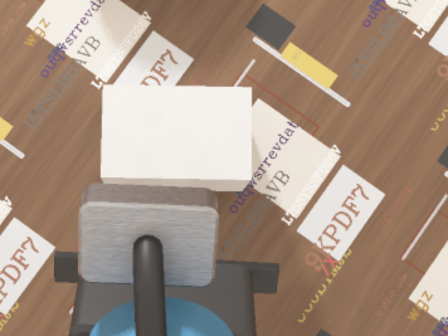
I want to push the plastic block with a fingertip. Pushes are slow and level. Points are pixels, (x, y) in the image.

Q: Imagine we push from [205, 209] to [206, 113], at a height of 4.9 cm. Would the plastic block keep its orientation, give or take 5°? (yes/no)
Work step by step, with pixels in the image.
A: In the image, it goes mostly up.
The center of mass is at [175, 140].
The push's line passes right of the center of mass.
Pushing up, right of the center of mass, turns it counterclockwise.
Answer: no
